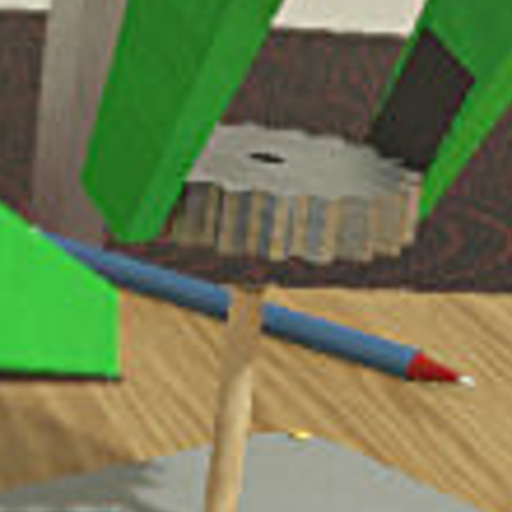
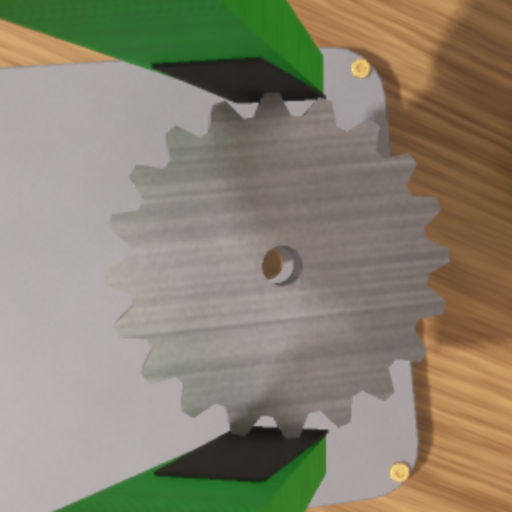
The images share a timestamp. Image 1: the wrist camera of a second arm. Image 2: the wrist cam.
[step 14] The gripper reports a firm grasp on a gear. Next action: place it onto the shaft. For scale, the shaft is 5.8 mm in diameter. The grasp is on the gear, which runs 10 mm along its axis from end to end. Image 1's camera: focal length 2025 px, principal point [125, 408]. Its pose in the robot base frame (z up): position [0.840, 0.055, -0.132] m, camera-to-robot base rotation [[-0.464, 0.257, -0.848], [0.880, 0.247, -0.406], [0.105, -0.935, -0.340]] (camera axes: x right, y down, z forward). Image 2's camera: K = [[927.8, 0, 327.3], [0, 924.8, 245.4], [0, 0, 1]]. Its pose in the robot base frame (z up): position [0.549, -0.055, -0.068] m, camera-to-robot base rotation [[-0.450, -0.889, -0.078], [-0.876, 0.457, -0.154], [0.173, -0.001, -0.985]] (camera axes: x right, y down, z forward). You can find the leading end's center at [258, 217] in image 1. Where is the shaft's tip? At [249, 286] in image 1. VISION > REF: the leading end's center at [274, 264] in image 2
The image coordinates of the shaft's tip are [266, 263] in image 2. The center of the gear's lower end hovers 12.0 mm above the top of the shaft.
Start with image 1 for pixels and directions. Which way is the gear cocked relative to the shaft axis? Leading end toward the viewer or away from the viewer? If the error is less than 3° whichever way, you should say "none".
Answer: none
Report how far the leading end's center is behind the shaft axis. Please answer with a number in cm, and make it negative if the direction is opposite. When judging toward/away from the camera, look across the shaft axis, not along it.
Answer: 0.00
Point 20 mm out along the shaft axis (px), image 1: [264, 170]
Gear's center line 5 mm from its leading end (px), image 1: [262, 187]
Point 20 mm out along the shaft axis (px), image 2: [281, 265]
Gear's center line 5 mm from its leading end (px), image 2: [278, 265]
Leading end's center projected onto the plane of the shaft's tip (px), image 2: [266, 263]
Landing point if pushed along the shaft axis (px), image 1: [249, 287]
